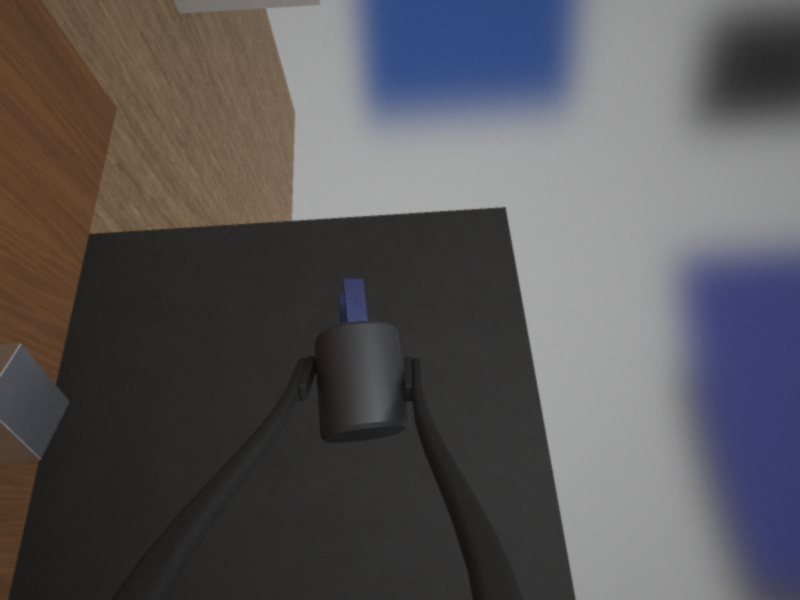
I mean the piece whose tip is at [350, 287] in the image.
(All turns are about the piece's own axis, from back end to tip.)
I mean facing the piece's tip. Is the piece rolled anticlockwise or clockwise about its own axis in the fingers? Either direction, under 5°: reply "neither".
Anticlockwise
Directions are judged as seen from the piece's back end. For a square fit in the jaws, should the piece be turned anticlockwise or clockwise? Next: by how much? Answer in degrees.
14° anticlockwise
